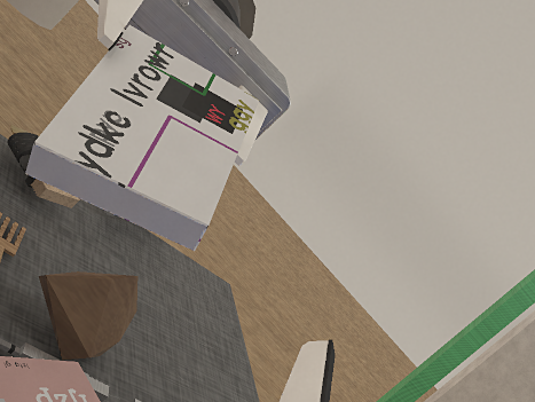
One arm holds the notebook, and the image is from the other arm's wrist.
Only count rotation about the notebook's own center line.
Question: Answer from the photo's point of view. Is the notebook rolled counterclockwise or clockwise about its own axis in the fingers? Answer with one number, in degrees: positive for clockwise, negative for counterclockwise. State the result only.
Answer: -18

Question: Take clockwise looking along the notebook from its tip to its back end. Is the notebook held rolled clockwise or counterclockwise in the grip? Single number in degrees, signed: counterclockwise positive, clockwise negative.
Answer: 18

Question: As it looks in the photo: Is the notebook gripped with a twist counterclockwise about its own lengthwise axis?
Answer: Yes

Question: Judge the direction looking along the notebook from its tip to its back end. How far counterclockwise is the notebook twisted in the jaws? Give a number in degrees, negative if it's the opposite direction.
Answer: 18
